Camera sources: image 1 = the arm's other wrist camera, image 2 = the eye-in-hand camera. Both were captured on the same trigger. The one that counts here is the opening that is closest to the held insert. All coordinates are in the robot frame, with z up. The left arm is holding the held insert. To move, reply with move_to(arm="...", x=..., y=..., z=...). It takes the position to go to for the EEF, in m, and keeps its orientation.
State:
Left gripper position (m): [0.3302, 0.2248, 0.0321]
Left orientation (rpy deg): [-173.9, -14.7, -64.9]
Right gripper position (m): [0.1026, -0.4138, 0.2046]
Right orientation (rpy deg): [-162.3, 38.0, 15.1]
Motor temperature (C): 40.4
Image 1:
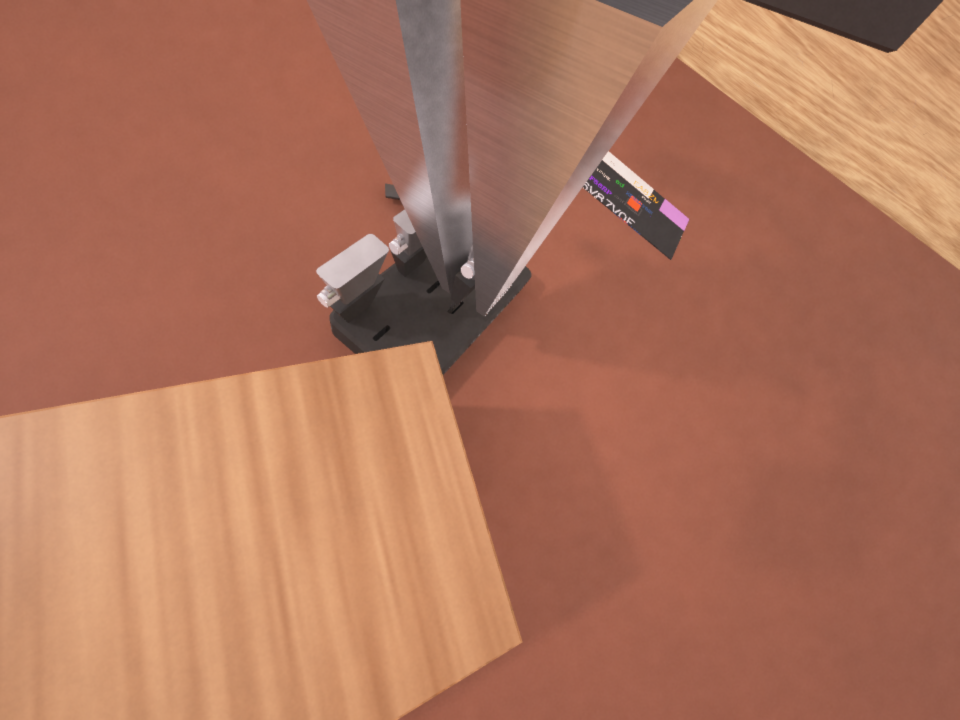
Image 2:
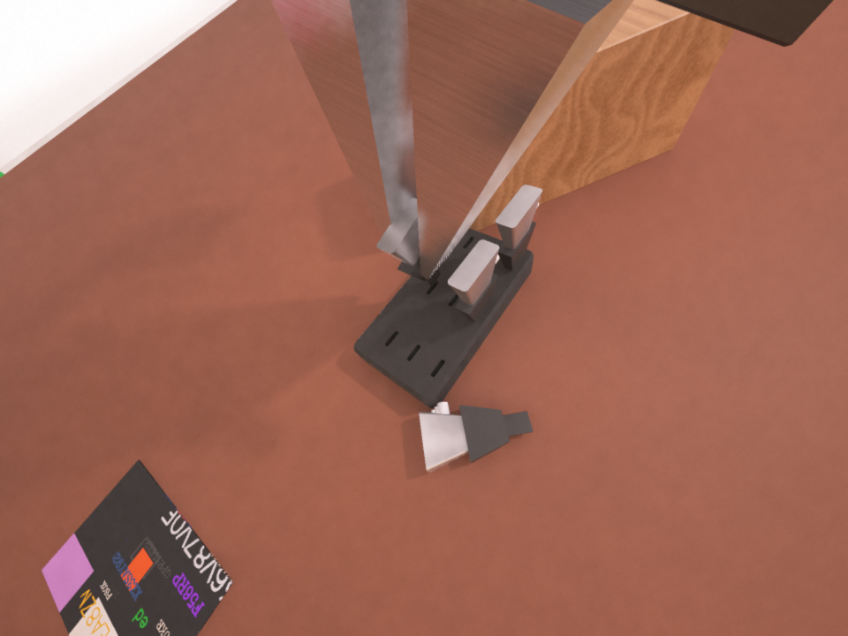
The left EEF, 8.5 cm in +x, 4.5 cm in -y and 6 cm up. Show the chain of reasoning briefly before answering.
Now at [0.3302, 0.2248, 0.0321]
Move by [0.0850, -0.0450, 0.0600]
x: 0.3302 + 0.0850 = 0.4152
y: 0.2248 - 0.0450 = 0.1798
z: 0.0321 + 0.0600 = 0.0921
Answer: move_to(arm="left", x=0.4152, y=0.1798, z=0.0921)

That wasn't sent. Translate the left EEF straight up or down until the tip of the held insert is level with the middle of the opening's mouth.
move_to(arm="left", x=0.3302, y=0.2248, z=0.0292)

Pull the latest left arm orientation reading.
[-173.9, -14.7, -64.9]
